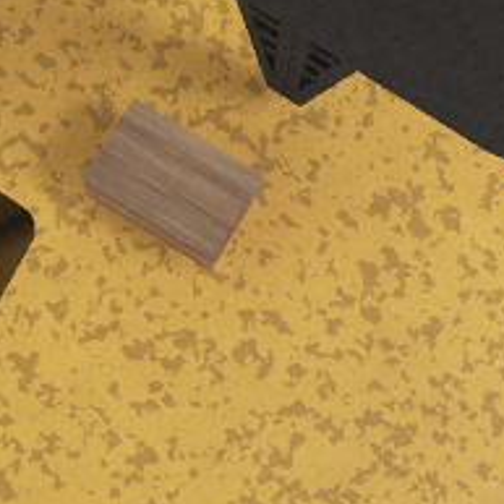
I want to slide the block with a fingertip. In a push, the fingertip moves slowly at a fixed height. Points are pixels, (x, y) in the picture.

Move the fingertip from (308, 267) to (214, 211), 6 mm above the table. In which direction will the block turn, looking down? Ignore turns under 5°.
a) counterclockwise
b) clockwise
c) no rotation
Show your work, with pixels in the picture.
In the picture, it goes mostly left.
The center of mass is at (173, 185).
The push's line passes through the center of mass.
Pushing left, through the center of mass, slides it with almost no turn.
Answer: c
